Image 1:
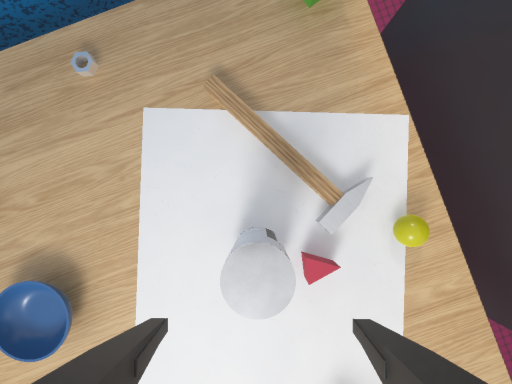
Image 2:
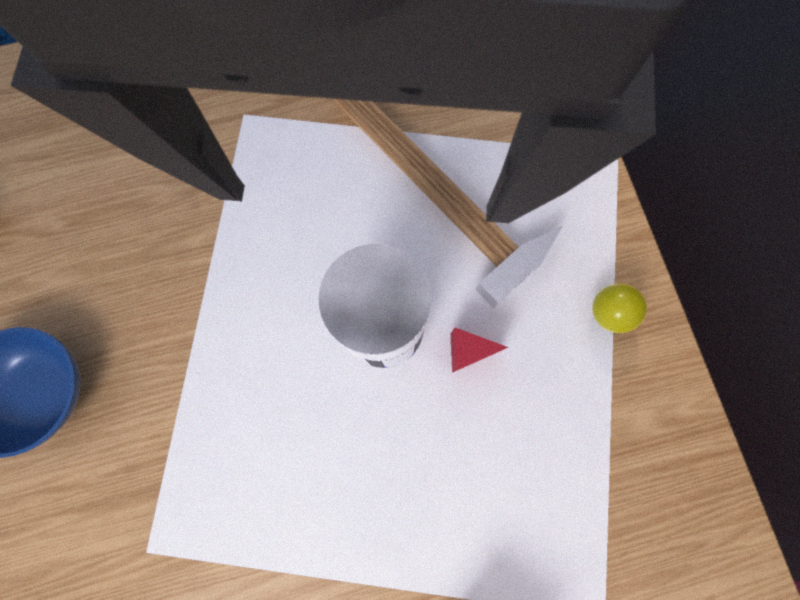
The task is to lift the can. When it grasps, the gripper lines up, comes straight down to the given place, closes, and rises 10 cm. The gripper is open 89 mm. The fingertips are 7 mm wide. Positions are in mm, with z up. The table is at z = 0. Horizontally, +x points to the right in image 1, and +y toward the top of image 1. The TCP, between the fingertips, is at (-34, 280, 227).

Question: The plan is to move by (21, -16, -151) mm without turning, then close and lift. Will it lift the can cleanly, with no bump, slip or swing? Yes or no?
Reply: No

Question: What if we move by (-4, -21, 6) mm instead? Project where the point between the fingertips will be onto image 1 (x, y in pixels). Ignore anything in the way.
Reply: (250, 376)

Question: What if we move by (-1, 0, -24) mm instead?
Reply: (258, 304)
